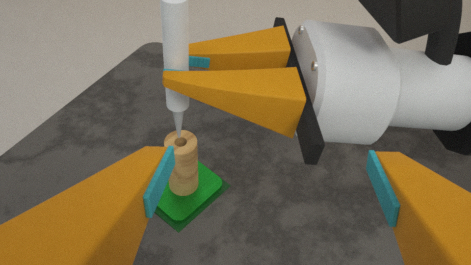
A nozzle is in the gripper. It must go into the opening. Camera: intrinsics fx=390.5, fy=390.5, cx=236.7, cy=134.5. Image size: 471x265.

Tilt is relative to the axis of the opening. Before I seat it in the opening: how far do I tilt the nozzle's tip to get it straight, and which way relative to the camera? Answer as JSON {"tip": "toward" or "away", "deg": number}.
{"tip": "away", "deg": 2}

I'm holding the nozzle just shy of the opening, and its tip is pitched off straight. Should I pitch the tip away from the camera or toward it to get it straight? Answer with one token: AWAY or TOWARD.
AWAY

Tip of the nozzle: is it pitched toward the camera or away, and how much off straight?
Toward, 2°

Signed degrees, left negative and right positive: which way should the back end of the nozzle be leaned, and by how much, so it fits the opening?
-2°

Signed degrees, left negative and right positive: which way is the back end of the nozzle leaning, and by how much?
+2°
